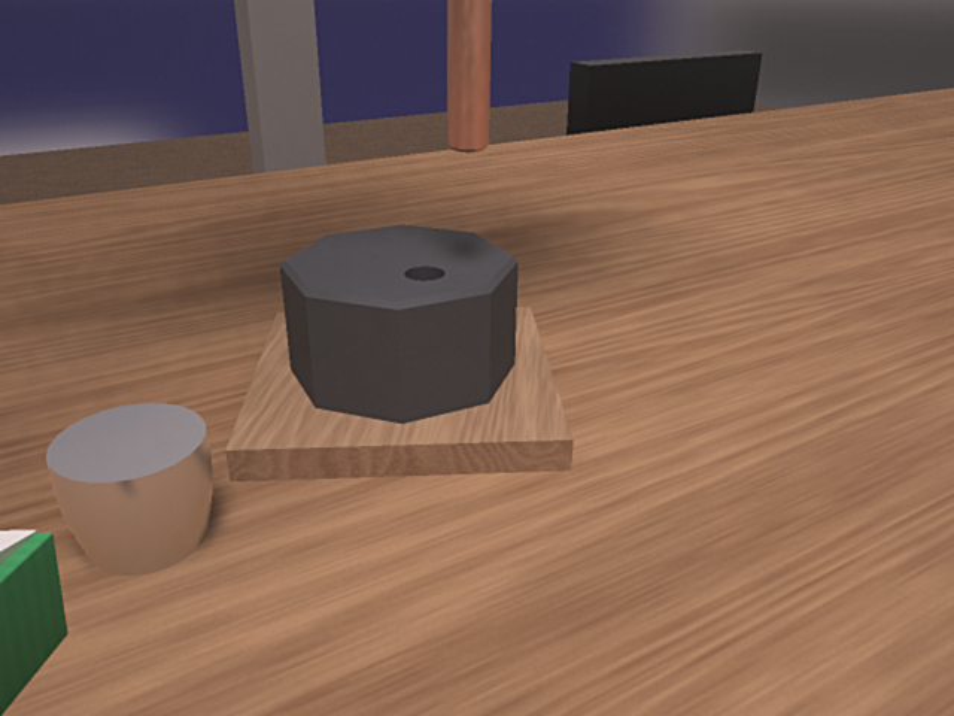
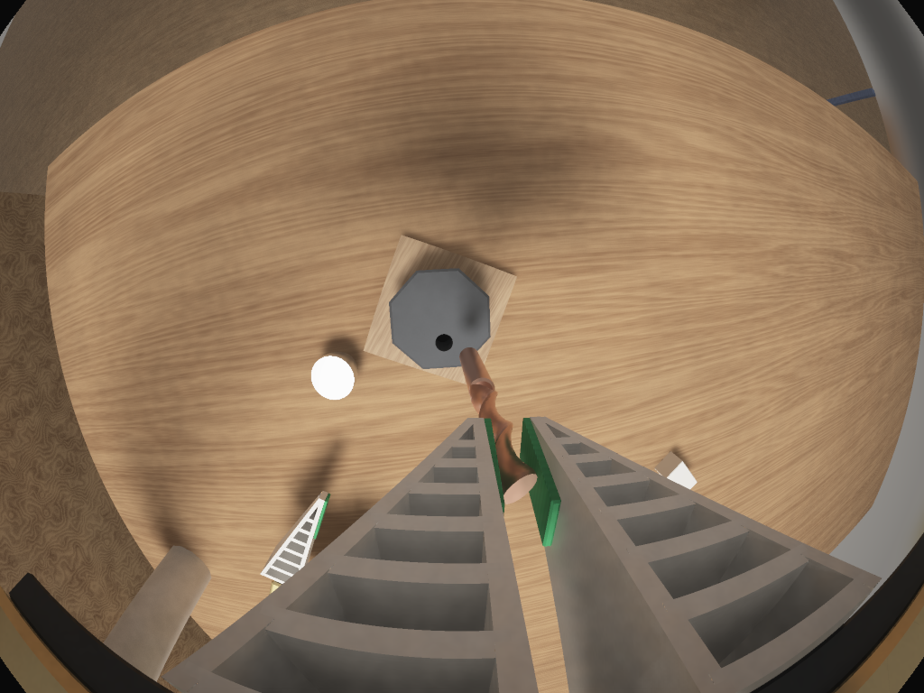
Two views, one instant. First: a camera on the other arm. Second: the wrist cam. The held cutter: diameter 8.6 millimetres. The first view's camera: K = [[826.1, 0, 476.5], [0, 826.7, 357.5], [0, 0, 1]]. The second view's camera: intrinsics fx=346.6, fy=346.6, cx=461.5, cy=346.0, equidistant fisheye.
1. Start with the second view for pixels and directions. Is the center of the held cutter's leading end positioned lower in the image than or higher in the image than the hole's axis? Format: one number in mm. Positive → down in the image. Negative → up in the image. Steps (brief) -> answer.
Leading end at (469, 356), hole at (444, 342)
Gap along the axis ≈ 26.6 mm
Pushed straight in, it lands at (463, 343)
Its miss has a component of 1.5 px down in the image
Scale that way ≈ 1.92 px/mm
Offset = 1.5 / 1.92 = 0.8 mm
So: 0.8
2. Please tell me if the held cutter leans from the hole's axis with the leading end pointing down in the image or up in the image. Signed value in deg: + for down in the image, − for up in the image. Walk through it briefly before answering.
Leading end at (469, 356)
50 mm back along its center line: (485, 400)
If it were straight, that would be at (486, 396)
The difference has a component of 3.7 px down in the image
At about 3.11 px/mm, that's 3.7 / 3.11 = 1.2 mm
Its rear end leans asin(1.2 / 50) = 1° that way, so its leading end points up in the image
So: -1
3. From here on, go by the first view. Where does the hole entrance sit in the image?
(424, 273)
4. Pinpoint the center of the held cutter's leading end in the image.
(468, 148)
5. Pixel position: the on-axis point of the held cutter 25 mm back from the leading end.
(469, 20)
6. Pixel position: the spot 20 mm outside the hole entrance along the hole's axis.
(422, 183)
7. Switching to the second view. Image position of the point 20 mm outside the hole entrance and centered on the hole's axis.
(445, 351)
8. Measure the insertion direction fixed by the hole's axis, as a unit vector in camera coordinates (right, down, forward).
[-0.08, -0.21, 0.97]
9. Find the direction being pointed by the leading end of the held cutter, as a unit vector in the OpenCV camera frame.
[-0.08, -0.24, 0.97]
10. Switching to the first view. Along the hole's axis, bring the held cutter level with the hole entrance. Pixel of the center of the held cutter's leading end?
(467, 268)
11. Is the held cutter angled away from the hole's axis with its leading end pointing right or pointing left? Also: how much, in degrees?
0°
